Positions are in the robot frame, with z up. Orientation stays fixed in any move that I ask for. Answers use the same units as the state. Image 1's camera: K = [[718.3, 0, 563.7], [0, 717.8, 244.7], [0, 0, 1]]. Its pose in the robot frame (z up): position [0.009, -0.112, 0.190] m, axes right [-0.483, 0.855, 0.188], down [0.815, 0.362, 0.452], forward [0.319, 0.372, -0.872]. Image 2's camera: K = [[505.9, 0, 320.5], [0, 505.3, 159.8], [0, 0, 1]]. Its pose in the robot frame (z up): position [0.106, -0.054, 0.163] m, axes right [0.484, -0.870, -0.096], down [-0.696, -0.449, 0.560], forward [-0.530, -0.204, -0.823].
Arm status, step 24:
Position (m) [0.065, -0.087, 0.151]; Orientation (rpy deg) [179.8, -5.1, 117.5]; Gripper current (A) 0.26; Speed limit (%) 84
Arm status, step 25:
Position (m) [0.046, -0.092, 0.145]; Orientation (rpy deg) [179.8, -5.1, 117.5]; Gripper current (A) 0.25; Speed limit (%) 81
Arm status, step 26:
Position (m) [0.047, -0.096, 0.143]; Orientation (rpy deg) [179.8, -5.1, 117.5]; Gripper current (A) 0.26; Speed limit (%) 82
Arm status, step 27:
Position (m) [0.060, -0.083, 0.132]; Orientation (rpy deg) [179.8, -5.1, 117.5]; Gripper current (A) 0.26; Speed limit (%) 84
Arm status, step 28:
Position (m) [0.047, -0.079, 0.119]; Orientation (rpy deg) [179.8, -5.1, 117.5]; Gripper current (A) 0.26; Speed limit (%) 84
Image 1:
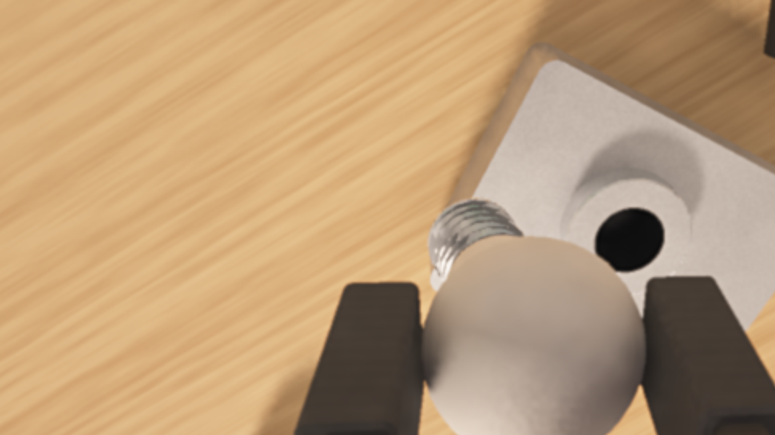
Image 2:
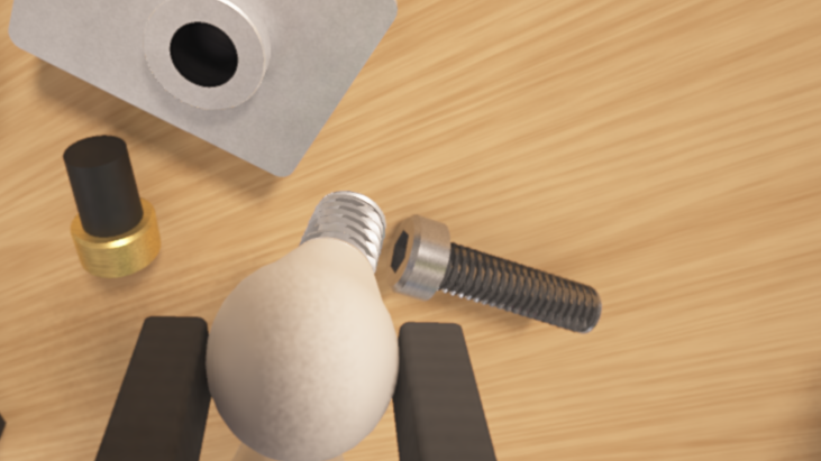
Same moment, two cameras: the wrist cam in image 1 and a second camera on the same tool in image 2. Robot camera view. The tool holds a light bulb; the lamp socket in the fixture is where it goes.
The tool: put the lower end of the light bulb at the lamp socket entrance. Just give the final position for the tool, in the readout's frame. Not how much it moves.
[0.047, -0.040, 0.089]
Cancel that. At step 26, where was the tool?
[0.047, -0.096, 0.143]
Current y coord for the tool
-0.079 m
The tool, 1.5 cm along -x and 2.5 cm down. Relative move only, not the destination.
[-0.015, 0.000, -0.025]
